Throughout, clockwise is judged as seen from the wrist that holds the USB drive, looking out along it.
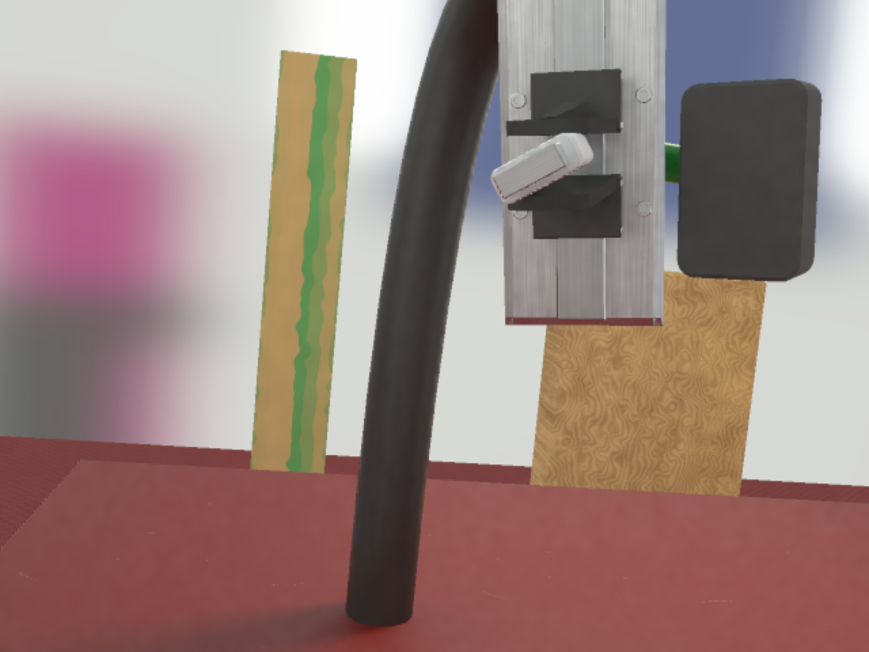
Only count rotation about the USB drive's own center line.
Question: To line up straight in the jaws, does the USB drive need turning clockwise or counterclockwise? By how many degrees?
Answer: Counterclockwise, 26 degrees
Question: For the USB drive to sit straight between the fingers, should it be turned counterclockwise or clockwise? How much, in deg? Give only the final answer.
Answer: Counterclockwise, 26 degrees
